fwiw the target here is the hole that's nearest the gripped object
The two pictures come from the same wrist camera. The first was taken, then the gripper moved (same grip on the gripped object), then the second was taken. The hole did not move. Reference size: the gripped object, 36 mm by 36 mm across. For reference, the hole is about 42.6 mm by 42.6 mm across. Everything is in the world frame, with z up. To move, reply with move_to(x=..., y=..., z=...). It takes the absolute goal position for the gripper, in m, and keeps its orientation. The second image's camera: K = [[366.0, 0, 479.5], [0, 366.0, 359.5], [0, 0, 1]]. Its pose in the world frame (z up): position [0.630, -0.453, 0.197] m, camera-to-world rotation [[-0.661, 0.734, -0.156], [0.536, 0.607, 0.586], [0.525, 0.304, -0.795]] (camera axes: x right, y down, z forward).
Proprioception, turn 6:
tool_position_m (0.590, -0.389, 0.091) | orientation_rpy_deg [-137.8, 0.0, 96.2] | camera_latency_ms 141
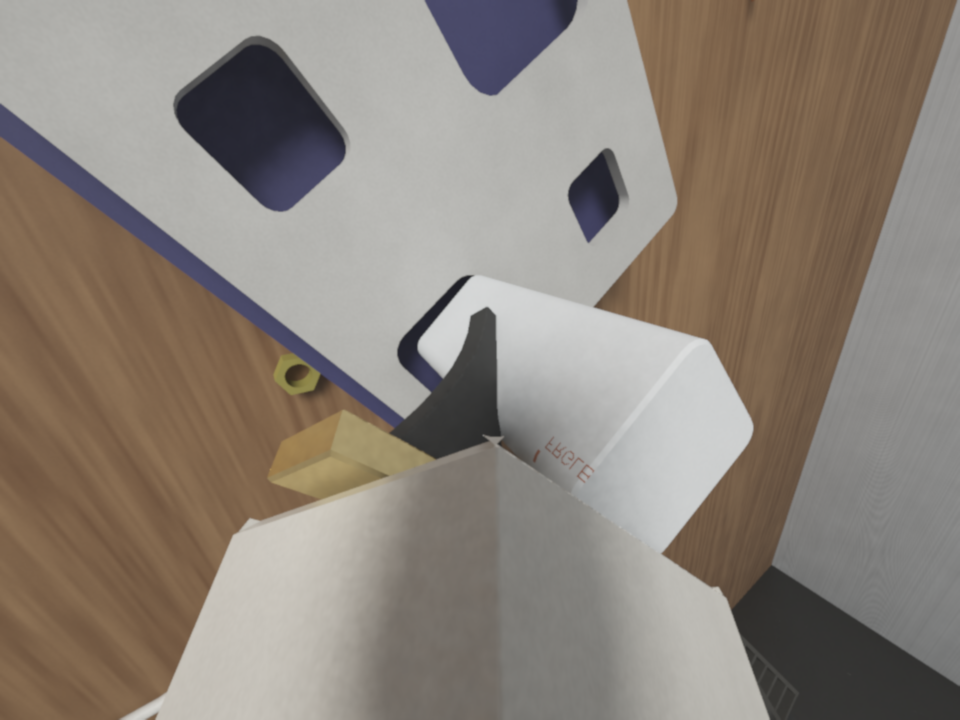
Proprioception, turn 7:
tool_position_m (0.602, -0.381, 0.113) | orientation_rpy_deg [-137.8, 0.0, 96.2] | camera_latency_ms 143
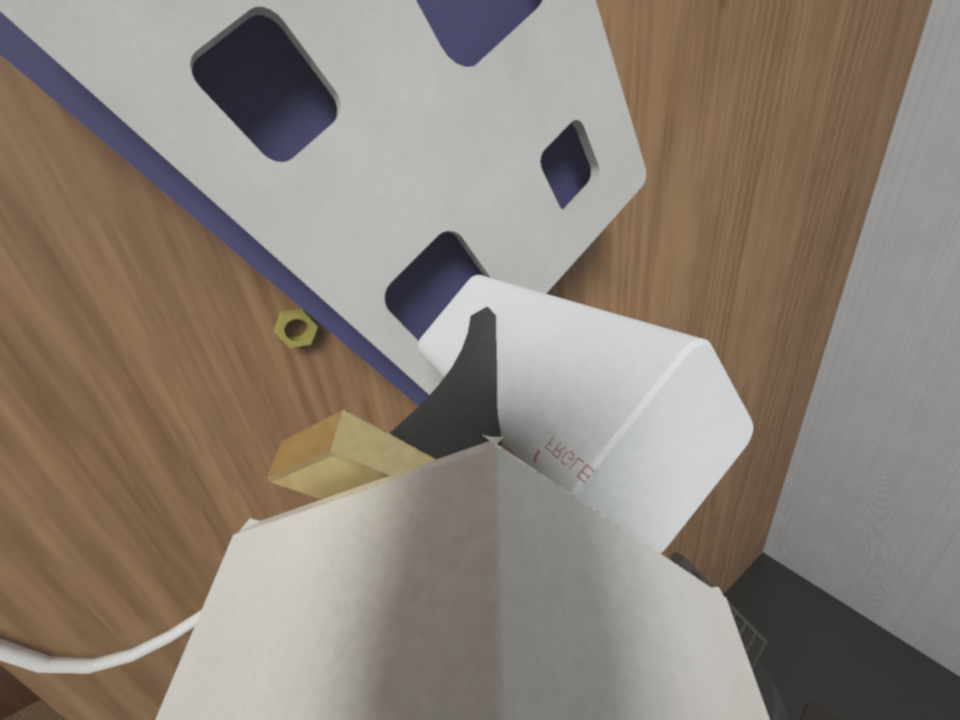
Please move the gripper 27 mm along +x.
move_to(x=0.629, y=-0.381, z=0.113)
